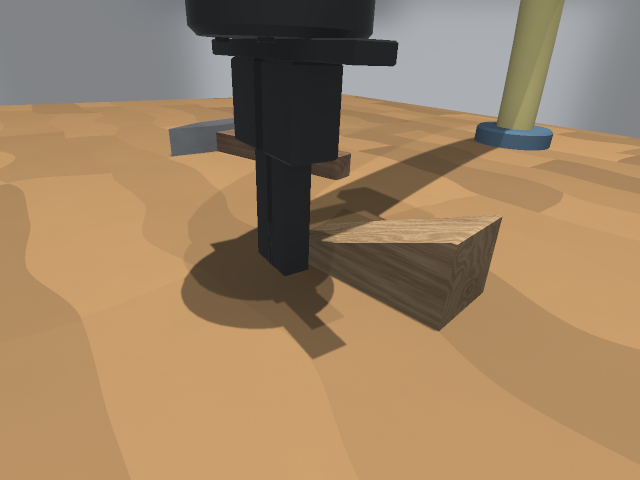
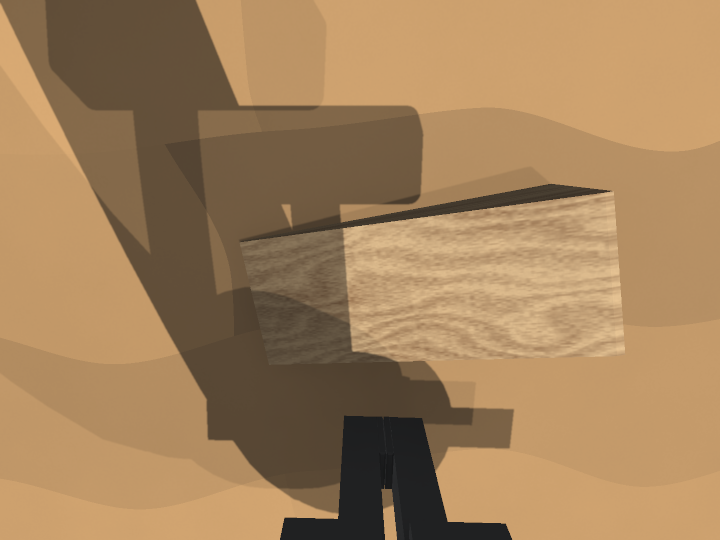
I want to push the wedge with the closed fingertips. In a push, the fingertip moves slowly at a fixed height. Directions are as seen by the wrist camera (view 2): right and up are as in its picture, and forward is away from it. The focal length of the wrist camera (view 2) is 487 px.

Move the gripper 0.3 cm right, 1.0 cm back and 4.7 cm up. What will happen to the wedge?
It slides, and turns clockwise by about 25° (seen from above).

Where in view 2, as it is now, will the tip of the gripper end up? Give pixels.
(395, 282)

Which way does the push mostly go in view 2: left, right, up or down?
up

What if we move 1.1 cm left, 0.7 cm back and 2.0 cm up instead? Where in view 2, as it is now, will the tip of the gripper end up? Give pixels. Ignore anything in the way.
(347, 373)

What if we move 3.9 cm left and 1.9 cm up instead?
(256, 372)
